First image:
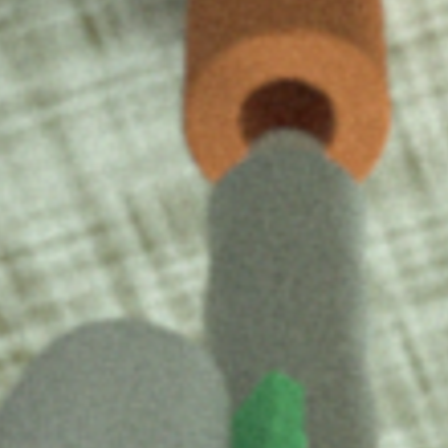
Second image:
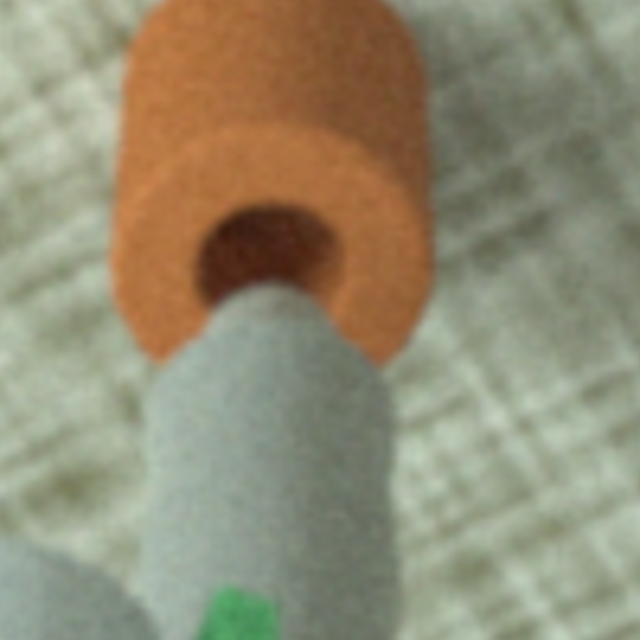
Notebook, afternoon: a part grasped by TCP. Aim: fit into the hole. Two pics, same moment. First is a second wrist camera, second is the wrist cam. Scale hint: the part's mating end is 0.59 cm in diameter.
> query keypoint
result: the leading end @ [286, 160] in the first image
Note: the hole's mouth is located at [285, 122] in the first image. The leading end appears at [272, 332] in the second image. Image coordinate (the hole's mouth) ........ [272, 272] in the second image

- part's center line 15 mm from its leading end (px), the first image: [287, 278]
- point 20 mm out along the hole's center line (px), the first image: [287, 276]
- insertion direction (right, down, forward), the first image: [0.03, -0.56, 0.83]
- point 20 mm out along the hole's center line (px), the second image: [270, 519]
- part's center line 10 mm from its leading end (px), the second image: [271, 456]
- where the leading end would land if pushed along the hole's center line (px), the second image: [272, 272]
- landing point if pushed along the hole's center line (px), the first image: [285, 122]
